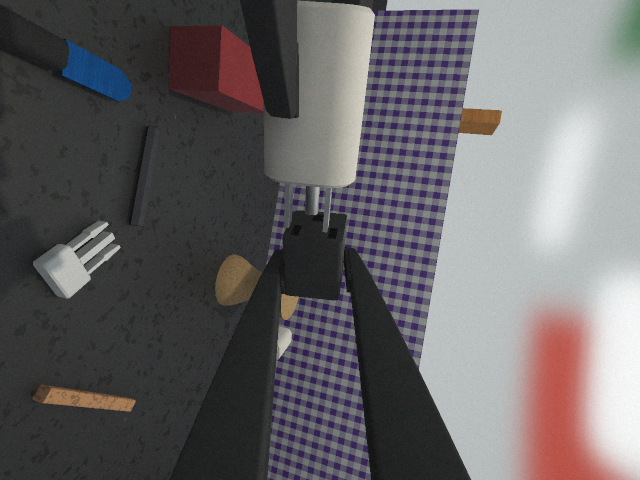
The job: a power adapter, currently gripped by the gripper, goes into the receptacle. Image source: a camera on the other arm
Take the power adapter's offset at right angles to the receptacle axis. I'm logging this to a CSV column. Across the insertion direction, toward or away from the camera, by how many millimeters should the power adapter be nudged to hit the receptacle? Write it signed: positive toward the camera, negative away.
-2

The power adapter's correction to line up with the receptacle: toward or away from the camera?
Away

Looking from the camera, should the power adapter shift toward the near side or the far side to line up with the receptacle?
Far side

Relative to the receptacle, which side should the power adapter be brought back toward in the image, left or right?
Right

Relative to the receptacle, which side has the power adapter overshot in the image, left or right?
Left

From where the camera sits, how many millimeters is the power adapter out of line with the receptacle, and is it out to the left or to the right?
3 mm, to the left

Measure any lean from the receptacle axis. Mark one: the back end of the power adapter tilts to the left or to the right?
right

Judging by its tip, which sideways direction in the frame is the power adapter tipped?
Left

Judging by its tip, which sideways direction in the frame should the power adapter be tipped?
Right
